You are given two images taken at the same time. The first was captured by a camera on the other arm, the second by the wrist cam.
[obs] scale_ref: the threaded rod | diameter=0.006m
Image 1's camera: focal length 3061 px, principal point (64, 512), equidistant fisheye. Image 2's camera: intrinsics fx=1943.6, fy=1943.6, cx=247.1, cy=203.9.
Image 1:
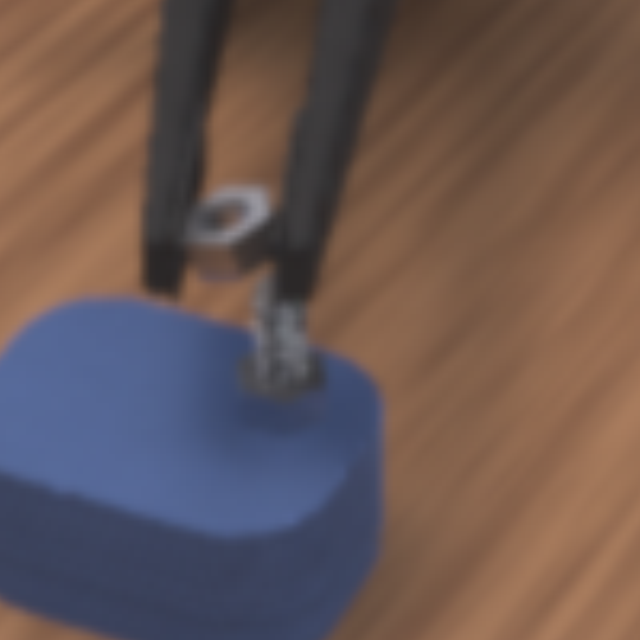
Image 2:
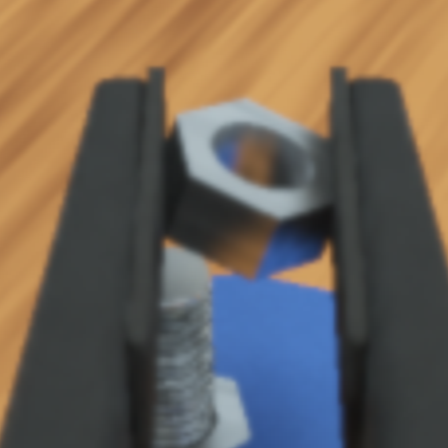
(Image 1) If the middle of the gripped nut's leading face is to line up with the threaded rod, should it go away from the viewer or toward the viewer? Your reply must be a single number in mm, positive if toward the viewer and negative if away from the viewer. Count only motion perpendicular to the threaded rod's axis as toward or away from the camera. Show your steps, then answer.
Image 1: leading end at (239, 254), threaded rod at (280, 287)
Image 2: leading end at (234, 222), threaded rod at (164, 274)
Let g be the gap along the axis, d the offset away from image 1's camera, and s the offset to the right in image 1
s ≈ -4.2 mm
In image 1 it looks 3.6 mm out along the axis: 0.8 g + 0.6 d = 3.6
In image 2 it looks 2.9 mm out along the axis: 0.79 g - 0.61 d - 0.04 s = 2.9
Solving: g = 4.0 mm, d = 0.7 mm
Answer: 0.7

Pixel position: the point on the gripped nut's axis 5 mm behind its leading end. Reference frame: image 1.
(224, 217)

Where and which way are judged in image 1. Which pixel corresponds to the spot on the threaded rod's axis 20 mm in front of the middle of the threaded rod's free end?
(276, 133)

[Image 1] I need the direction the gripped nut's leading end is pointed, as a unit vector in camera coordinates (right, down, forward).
[0.36, 0.75, 0.56]

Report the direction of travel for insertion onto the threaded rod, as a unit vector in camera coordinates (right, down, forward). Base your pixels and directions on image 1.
[0.06, 0.76, 0.65]

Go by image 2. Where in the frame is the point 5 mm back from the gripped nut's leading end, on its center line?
(261, 157)

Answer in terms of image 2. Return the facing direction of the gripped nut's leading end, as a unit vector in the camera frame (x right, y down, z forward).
[-0.31, 0.76, 0.57]

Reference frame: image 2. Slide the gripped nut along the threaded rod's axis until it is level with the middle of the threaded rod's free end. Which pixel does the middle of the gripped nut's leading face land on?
(235, 276)

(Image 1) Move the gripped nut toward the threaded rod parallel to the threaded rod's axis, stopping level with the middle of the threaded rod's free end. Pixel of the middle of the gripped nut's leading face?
(240, 284)
